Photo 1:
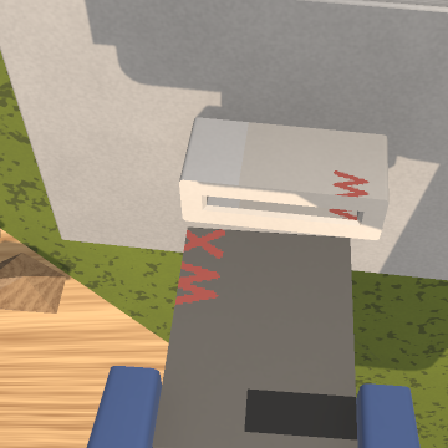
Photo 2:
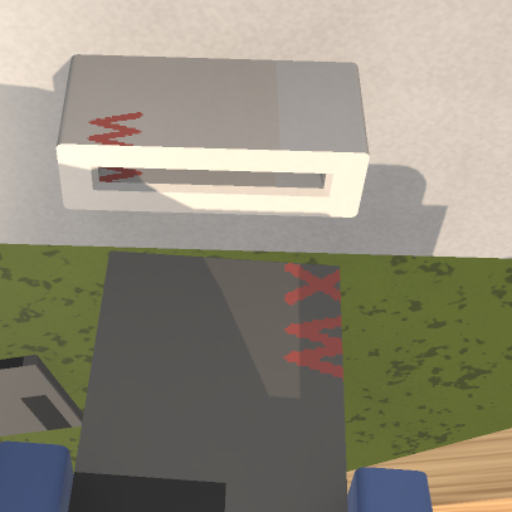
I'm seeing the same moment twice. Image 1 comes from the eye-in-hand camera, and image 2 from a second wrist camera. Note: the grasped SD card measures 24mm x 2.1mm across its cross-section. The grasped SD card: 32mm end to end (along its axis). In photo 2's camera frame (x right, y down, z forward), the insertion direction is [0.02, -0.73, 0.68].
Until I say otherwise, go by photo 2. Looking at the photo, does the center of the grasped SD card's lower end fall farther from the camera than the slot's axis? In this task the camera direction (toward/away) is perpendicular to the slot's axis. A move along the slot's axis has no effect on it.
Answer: yes
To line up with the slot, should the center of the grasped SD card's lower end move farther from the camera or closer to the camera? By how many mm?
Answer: 3.9 mm closer
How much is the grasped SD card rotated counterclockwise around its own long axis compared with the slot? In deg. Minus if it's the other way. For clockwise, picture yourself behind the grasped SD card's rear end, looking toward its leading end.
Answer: 0
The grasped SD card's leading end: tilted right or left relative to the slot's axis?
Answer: right
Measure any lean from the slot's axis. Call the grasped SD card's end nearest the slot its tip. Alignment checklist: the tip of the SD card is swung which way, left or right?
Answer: right
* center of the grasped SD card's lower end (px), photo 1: [268, 235]
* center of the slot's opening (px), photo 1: [281, 210]
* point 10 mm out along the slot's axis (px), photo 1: [276, 263]
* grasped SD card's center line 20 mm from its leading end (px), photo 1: [260, 362]
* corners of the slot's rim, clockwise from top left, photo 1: [205, 198], [359, 213], [357, 223], [206, 208]
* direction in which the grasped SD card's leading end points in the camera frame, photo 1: [0.07, -0.73, 0.68]
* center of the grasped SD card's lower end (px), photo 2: [223, 263]
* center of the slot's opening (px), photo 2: [211, 182]
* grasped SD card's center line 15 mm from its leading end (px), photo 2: [215, 393]
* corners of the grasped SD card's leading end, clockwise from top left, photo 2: [109, 249], [339, 264], [337, 276], [110, 261]
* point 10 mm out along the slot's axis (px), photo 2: [210, 257]
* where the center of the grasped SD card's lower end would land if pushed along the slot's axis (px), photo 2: [224, 205]
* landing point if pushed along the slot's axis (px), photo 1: [273, 194]
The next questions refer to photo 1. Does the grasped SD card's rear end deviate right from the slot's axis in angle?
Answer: yes
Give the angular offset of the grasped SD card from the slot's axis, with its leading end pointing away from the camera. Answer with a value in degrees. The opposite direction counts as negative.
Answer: 1
